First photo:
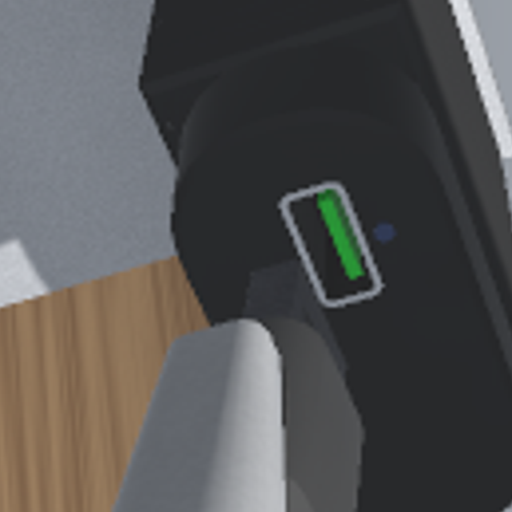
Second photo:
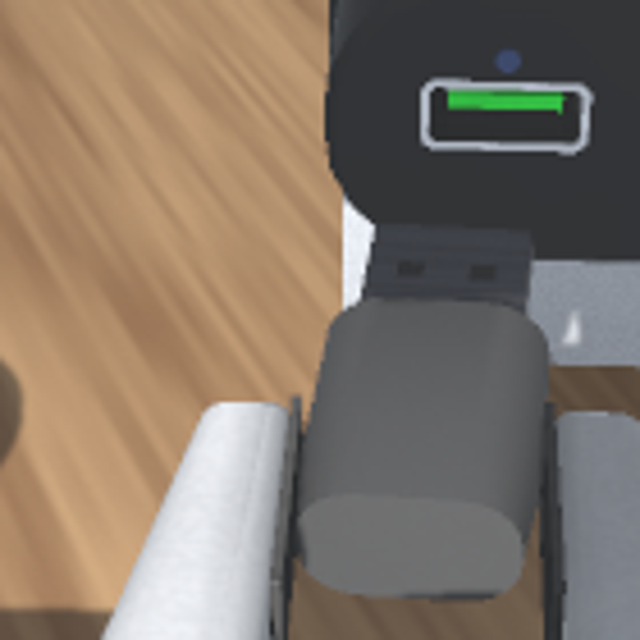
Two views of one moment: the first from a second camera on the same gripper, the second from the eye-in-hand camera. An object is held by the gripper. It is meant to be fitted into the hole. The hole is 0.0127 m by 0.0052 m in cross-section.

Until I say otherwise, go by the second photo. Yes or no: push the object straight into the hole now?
No. Tilt the object's tail end 4.9° right and 2.8° closer to the camera, pivoting on its leading end. Shift the object 4 mm right and 1 mm closer to the camera. Then guide it straight in.

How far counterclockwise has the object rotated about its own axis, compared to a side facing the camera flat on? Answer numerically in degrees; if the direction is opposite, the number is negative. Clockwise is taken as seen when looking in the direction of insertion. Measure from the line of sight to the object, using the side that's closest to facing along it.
6.8

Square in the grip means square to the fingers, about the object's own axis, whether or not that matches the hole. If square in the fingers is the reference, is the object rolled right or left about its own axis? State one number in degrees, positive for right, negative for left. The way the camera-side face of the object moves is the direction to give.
-1.9
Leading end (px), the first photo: (300, 318)
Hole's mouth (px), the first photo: (332, 246)
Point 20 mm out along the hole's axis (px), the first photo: (333, 368)
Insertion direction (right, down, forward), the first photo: [0.01, -0.56, 0.83]
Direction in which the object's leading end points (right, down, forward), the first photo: [0.09, -0.51, 0.86]
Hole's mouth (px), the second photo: (505, 116)
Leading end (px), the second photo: (453, 248)
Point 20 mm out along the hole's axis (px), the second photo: (509, 253)
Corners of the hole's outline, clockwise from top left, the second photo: (429, 87), (583, 91), (579, 145), (428, 140)
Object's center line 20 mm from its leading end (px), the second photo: (427, 426)
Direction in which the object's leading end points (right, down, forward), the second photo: [0.10, -0.60, 0.79]
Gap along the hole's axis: 17 mm
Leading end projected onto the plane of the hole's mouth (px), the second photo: (454, 132)
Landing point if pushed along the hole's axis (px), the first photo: (302, 217)
